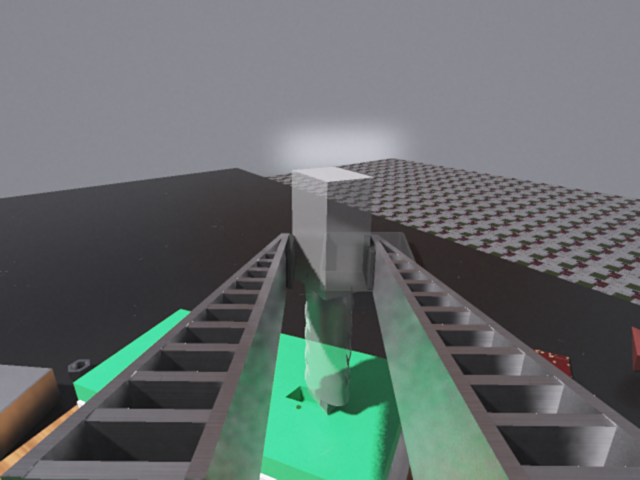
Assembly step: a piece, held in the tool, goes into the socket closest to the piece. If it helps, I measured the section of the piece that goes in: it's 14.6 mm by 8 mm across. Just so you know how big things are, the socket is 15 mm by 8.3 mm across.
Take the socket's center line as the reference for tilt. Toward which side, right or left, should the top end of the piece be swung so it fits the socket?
left

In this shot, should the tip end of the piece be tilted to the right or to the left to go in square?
It should be tilted to the right.

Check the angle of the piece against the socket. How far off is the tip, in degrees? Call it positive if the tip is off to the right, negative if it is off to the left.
-2.0°

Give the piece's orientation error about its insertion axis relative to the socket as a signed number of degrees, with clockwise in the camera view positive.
35.9°

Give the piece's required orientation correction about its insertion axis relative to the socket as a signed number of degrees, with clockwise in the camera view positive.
-35.9°

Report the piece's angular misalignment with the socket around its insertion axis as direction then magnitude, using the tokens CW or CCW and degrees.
CW 35.9

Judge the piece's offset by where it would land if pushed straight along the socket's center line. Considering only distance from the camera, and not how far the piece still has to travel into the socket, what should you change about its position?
Move it farther from the camera

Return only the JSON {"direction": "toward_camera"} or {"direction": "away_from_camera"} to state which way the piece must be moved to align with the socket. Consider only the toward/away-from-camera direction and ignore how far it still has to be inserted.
{"direction": "away_from_camera"}

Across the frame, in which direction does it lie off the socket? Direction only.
right

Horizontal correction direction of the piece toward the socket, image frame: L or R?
L

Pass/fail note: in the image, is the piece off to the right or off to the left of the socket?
Off to the right
